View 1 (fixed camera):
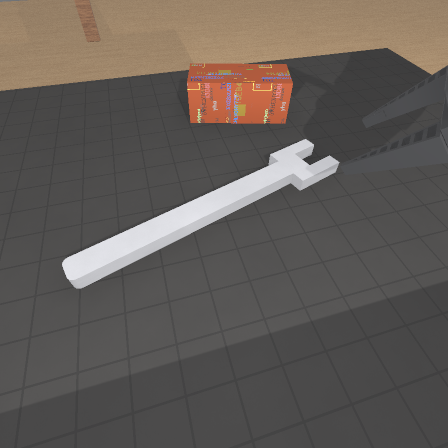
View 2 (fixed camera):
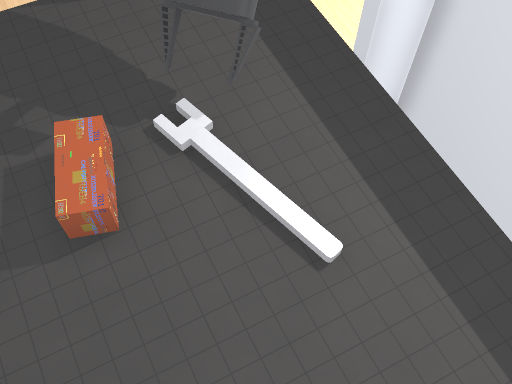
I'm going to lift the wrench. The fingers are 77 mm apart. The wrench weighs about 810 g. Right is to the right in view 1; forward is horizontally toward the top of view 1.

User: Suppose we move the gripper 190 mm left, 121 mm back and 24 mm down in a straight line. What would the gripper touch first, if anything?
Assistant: Nothing
